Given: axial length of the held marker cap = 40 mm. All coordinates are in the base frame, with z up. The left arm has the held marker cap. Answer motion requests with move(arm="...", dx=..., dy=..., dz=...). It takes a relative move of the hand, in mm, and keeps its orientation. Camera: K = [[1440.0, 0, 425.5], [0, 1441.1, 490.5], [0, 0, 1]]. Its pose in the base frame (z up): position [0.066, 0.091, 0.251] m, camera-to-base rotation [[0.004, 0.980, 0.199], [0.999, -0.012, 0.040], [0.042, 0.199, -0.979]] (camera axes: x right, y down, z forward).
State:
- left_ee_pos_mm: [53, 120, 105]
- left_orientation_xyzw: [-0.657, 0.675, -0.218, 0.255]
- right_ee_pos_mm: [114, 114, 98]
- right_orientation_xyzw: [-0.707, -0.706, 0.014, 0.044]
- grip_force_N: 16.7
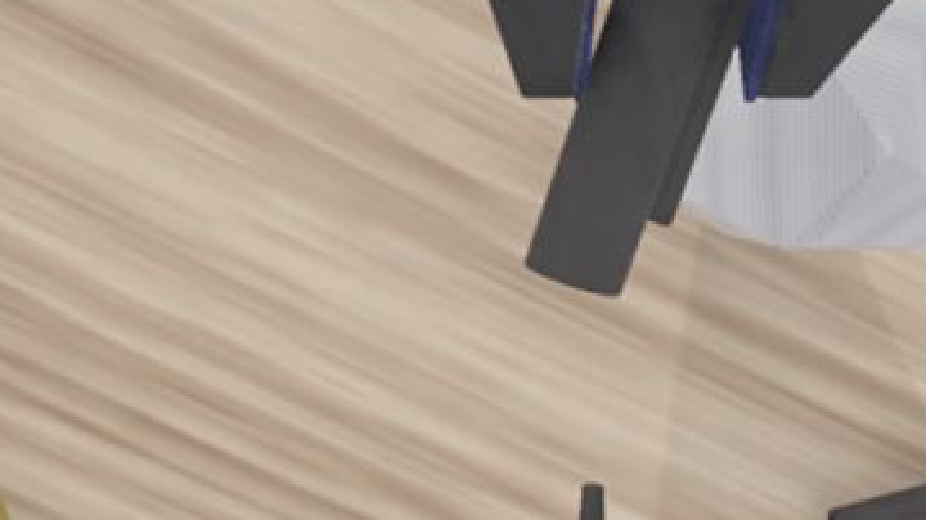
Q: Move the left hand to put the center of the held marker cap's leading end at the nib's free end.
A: move(arm="left", dx=21, dy=3, dz=0)
